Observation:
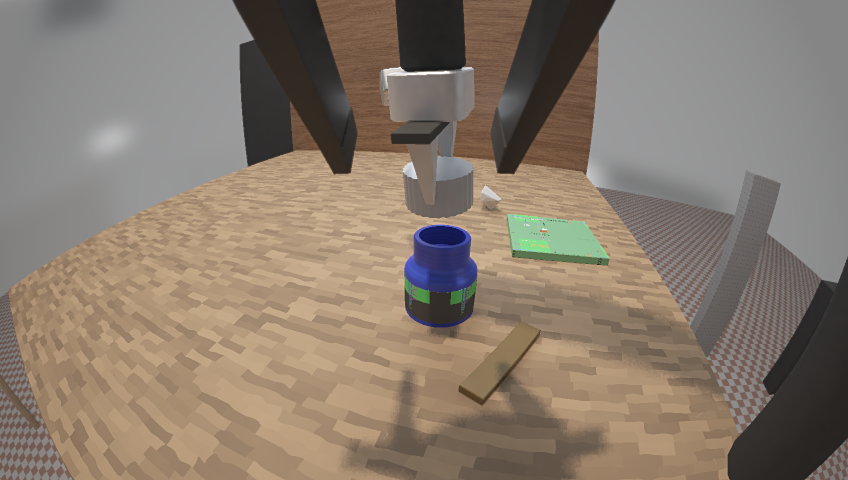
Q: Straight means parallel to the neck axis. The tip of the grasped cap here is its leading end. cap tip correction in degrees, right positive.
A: -4

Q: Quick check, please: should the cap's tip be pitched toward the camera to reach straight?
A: Yes

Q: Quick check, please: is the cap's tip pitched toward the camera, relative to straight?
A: No

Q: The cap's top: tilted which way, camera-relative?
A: Toward the camera.

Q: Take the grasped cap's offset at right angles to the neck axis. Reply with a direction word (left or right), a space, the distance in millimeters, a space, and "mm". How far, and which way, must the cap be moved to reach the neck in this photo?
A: right 3.3 mm
